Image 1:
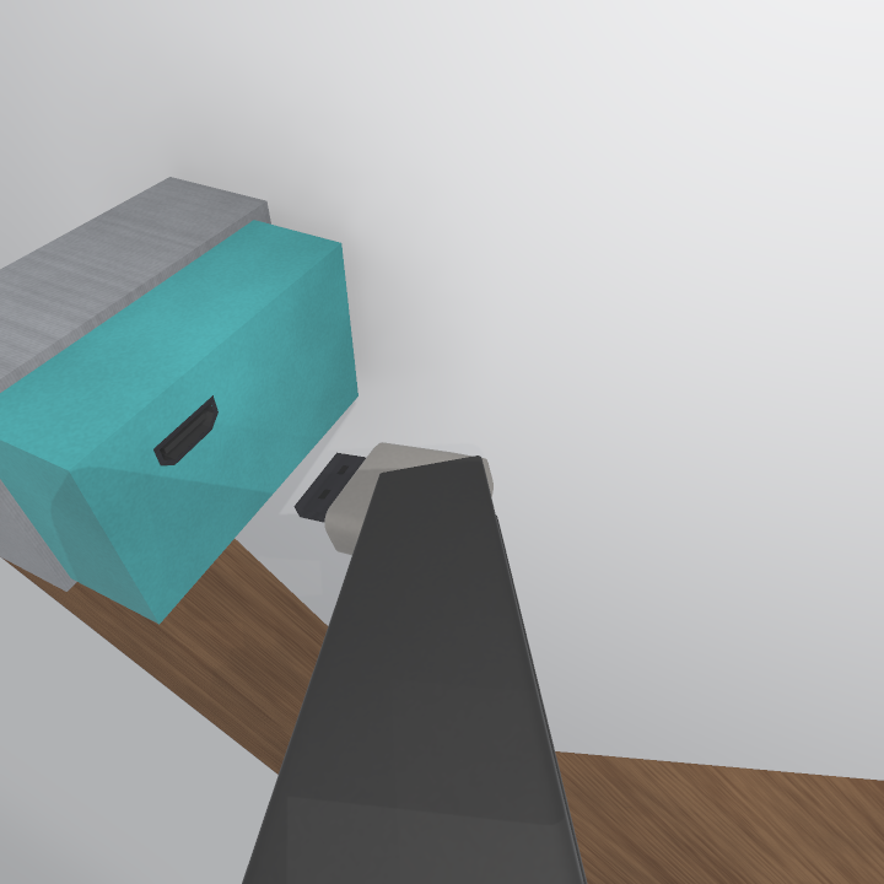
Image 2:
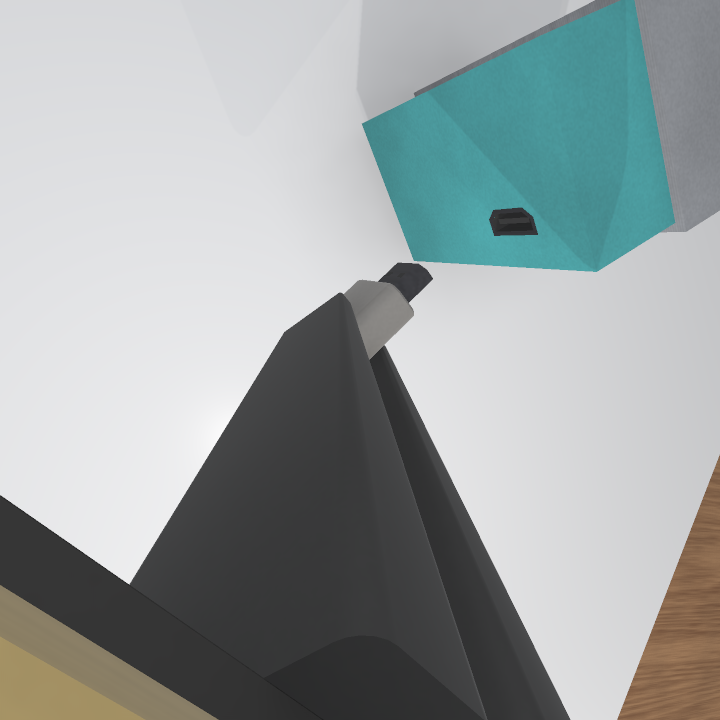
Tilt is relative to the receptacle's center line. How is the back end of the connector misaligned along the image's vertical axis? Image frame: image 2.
Tilted down
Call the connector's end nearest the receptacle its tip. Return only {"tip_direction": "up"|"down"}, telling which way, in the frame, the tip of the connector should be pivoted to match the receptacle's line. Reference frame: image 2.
{"tip_direction": "down"}
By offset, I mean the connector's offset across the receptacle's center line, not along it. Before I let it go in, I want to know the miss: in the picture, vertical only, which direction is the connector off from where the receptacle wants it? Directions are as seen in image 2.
Up
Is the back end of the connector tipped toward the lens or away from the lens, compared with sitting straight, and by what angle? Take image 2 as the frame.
Away from the lens, 5°
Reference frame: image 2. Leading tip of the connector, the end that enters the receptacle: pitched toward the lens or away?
Toward the lens
